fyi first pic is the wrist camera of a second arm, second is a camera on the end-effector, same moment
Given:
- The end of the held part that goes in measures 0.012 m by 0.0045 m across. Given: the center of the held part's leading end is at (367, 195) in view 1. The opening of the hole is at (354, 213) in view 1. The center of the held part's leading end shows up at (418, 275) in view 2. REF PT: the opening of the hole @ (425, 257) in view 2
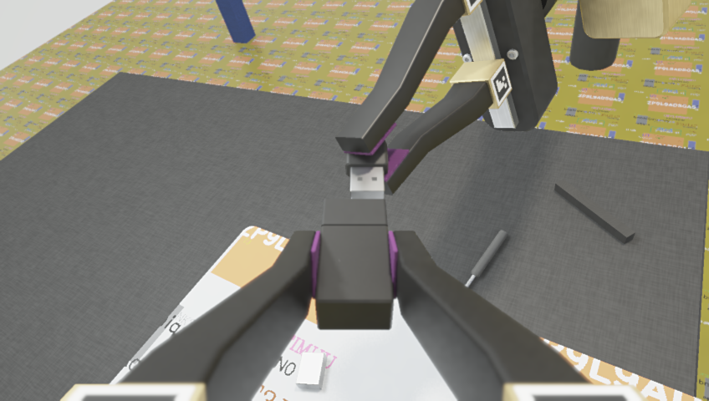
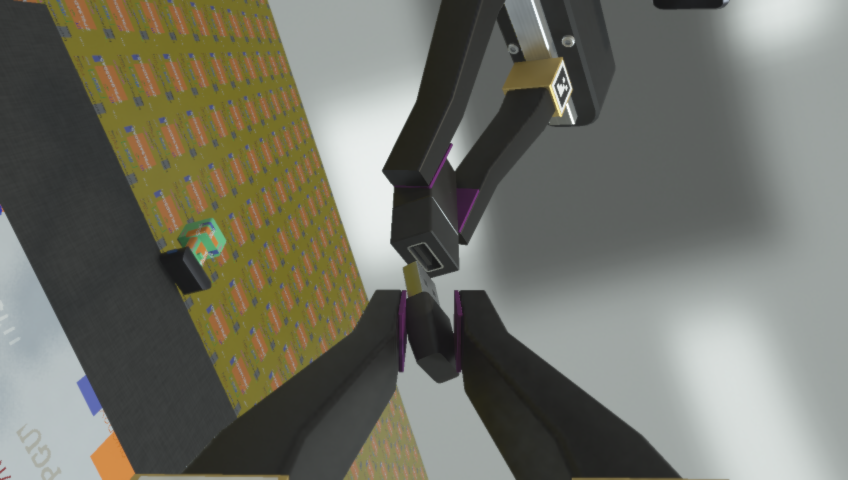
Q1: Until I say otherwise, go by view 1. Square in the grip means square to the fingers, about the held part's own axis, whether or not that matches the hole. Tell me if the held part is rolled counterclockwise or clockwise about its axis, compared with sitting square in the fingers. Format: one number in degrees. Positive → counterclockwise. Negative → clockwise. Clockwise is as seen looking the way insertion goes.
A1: +25.2
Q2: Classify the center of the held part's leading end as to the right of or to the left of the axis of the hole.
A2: right
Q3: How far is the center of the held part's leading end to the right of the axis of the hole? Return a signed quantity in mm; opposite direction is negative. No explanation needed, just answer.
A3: +4.6
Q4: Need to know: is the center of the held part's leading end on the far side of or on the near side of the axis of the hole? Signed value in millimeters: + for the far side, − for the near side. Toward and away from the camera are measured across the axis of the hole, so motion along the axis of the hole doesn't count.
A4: -0.1
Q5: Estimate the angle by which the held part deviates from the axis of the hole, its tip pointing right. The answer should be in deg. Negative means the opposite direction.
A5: -0.4
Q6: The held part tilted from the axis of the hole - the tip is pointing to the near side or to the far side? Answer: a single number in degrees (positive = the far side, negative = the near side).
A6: +11.3
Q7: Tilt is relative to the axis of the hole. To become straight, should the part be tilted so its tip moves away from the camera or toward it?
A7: It should be tilted so its tip moves toward the camera.
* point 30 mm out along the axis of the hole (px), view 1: (354, 163)
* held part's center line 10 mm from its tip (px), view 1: (366, 174)
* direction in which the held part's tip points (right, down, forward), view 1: [0.00, 0.77, -0.63]
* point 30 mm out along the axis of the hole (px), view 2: (424, 350)
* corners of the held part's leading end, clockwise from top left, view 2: (401, 266), (416, 259), (435, 283), (421, 290)
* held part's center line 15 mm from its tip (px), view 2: (428, 319)
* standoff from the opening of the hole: 9.5 mm
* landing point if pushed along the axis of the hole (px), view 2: (419, 248)
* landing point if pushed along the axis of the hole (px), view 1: (368, 212)
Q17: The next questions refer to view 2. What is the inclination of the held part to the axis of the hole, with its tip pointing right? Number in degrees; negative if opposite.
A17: -10.0
